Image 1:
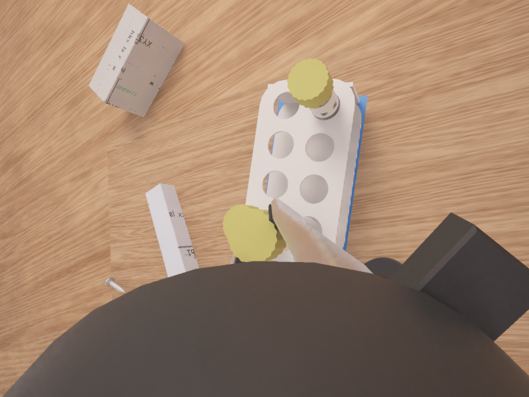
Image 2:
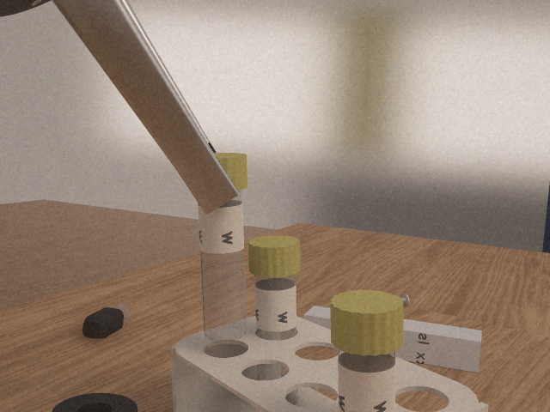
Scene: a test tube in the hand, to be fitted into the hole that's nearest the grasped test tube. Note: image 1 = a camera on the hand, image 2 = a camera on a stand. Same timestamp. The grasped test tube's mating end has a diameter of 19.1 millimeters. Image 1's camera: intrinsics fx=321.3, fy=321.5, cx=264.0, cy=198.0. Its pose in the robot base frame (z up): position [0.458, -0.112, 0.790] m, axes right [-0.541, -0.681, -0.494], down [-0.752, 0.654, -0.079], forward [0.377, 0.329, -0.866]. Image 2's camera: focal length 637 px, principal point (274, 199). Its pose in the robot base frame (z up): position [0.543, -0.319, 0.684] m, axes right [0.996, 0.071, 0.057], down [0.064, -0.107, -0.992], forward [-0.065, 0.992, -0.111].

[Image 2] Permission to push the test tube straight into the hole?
Yes. It's lined up and straight, so slide it straight in.
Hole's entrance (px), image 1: (307, 230)
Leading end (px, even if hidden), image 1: (304, 231)
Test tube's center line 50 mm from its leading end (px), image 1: (276, 233)
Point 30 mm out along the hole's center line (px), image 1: (293, 232)
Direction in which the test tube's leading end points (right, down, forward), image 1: [0.40, 0.06, 0.91]
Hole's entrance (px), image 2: (226, 348)
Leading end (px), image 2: (225, 333)
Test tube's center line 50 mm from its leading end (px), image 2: (221, 224)
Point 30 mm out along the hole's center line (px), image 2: (223, 284)
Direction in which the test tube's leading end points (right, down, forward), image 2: [0.03, 0.98, 0.17]
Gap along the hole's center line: 6.8 mm
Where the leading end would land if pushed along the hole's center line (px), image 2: (226, 348)
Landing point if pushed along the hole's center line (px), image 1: (307, 230)
